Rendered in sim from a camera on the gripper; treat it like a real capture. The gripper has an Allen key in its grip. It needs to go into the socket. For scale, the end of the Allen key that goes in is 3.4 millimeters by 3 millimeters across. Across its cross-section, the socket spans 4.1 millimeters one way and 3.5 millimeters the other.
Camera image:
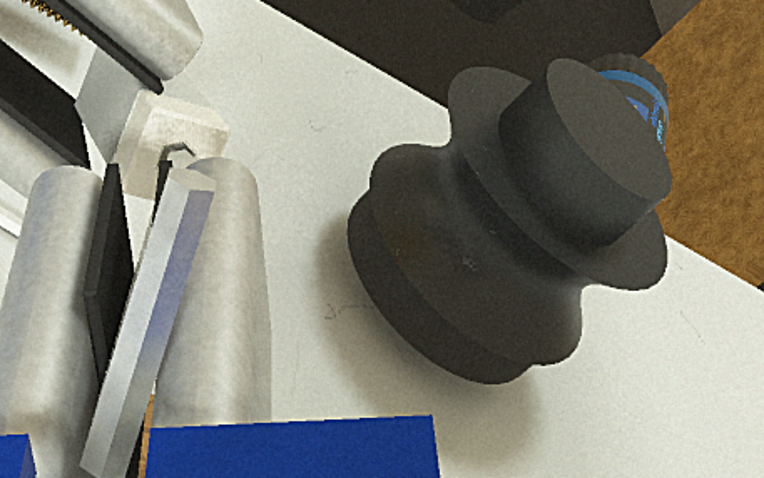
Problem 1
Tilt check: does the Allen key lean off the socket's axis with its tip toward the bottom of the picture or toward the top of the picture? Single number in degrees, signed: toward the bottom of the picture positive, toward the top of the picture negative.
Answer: +5
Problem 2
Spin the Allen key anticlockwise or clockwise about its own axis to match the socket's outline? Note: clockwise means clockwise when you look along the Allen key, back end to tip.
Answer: clockwise
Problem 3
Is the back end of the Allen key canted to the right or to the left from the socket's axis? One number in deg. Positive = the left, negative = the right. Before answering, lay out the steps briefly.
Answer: Tip at (181, 164)
50 mm back along its center line: (117, 415)
If it were straight, that would be at (376, 452)
The difference has a component of 248.0 px to the left
At about 14.32 px/mm, that's 248.0 / 14.32 = 17.3 mm
Its back end leans asin(17.3 / 50) = 20° that way, so its tip points to the right
Final answer: +20
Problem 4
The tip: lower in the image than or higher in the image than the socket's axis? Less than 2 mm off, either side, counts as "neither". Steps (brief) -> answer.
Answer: Tip at (181, 164), socket at (177, 161)
Gap along the axis ≈ 1.1 mm
Pushed straight in, it lands at (178, 159)
Its miss has a component of 1.8 px toward the top of the picture
Scale that way ≈ 9.05 px/mm
Offset = 1.8 / 9.05 = 0.2 mm
Final answer: neither
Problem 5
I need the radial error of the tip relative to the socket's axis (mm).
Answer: 0.2
